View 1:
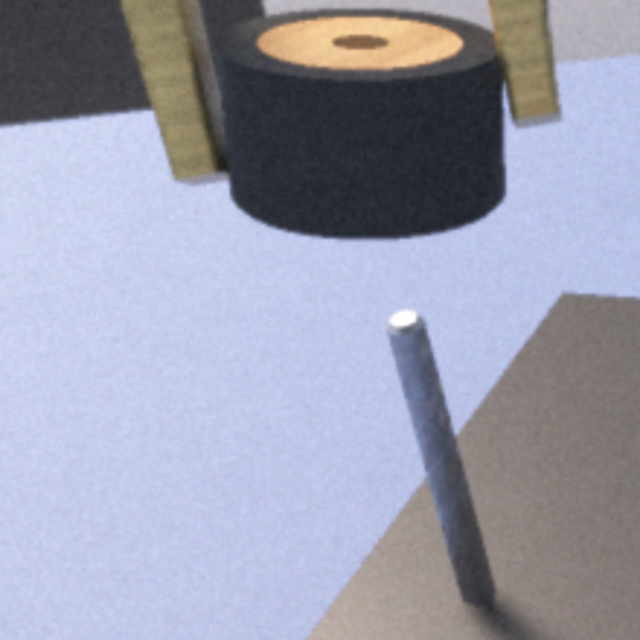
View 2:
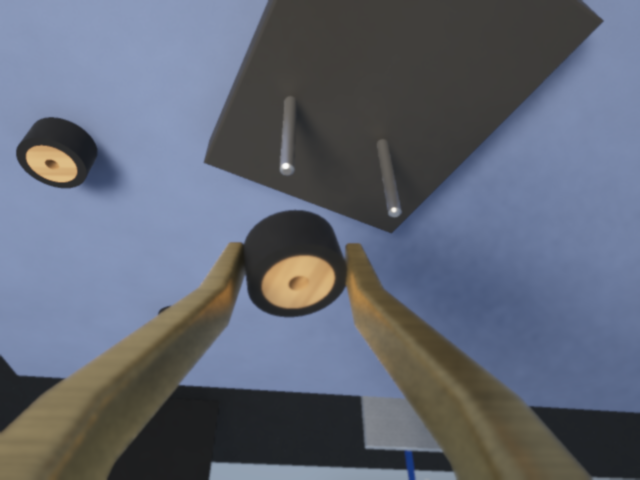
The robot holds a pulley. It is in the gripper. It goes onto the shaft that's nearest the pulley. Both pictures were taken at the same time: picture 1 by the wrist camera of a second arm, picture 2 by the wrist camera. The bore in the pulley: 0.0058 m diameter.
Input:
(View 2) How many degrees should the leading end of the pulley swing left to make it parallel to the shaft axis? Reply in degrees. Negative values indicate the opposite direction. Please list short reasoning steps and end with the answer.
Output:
Leading end at (290,246)
10 mm back along its center line: (295,268)
If it were straight, that would be at (289,272)
The difference has a component of 6.1 px right
At about 3.48 px/mm, that's 6.1 / 3.48 = 1.8 mm
Its rear end leans asin(1.8 / 10) = 10° that way, so its leading end points left
Answer: -10
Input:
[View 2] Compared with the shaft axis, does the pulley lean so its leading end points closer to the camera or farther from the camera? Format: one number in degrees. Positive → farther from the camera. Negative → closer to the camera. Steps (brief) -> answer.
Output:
Leading end at (290,246)
10 mm back along its center line: (295,268)
If it were straight, that would be at (289,272)
The difference has a component of 3.4 px closer to the camera
At about 2.09 px/mm, that's 3.4 / 2.09 = 1.6 mm
Its rear end leans asin(1.6 / 10) = 9° that way, so its leading end points farther from the camera
Answer: +9
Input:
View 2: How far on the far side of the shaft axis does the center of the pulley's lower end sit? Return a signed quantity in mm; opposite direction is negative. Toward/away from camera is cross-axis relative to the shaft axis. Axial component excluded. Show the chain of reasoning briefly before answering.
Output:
View 2: leading end at (290,246), shaft at (286,171)
View 1: leading end at (370,198), shaft at (403,318)
Let g be the gap along the axis, d the offset away from view 2's camera, and s the offset to the right in view 2
s ≈ 2.0 mm
In view 2 it looks 22.4 mm out along the axis: 0.65 g + 0.76 d - 0.01 s = 22.4
In view 1 it looks 12.7 mm out along the axis: 0.88 g - 0.47 d - 0.09 s = 12.7
Solving: g = 20.9 mm, d = 11.7 mm
Answer: +11.7
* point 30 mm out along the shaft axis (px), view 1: (336,70)
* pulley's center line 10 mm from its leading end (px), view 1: (364,101)
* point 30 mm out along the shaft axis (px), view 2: (283,243)
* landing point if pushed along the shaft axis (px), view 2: (291,198)
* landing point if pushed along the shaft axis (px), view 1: (416,369)
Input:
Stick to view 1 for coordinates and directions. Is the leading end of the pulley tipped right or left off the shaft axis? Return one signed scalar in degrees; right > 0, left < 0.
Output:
-12
